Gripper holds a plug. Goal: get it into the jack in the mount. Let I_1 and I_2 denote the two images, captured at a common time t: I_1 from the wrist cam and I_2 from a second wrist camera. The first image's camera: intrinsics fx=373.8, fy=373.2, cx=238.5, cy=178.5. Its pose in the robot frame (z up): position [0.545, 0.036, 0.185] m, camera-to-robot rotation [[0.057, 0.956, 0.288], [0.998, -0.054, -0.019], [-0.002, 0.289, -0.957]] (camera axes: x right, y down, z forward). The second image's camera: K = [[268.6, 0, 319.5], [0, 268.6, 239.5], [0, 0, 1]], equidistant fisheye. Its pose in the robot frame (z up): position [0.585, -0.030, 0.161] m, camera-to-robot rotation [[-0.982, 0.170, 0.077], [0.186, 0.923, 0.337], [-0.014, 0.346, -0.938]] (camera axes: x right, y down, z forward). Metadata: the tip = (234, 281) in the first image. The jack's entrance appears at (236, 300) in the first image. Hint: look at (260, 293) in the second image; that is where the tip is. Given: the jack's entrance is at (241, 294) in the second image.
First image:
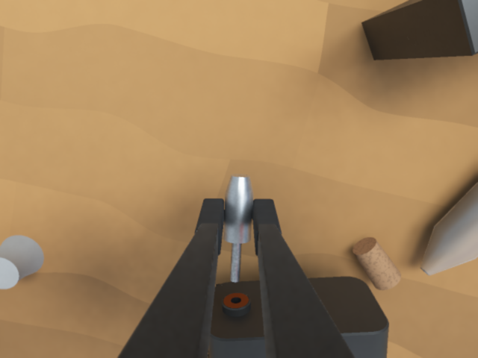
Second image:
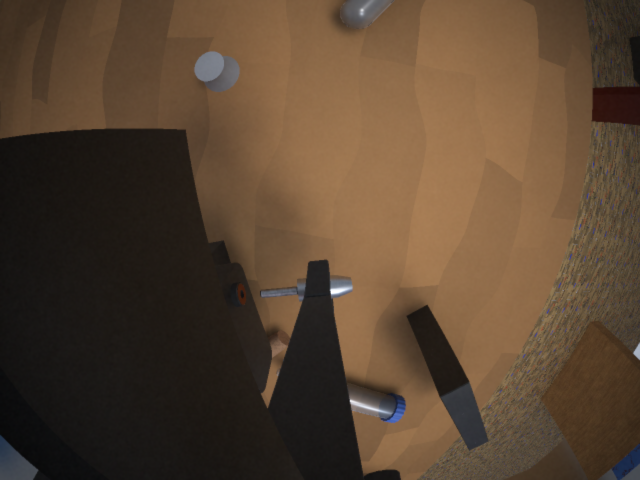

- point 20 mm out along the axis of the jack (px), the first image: (233, 256)
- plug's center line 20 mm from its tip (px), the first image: (237, 233)
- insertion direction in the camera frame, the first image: [0.06, 0.96, 0.29]
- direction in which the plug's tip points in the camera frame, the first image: [-0.05, 0.98, 0.19]
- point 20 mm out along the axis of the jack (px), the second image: (280, 288)
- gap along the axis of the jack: 10 mm
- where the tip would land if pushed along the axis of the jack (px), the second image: (241, 296)
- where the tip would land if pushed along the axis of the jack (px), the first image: (236, 303)

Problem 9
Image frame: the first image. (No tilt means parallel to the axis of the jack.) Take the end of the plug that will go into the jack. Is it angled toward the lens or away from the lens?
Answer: Toward the lens

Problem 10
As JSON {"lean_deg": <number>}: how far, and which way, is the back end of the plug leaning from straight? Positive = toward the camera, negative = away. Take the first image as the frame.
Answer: {"lean_deg": -5.3}

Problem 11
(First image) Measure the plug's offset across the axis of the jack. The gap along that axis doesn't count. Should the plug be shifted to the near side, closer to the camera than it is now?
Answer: No

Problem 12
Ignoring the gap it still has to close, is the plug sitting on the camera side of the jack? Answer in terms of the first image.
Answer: Yes

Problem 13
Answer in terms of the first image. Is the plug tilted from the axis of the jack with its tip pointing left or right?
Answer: left

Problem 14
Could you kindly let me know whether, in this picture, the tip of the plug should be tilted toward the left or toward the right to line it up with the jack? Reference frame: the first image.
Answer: The tip should be tilted toward the right.
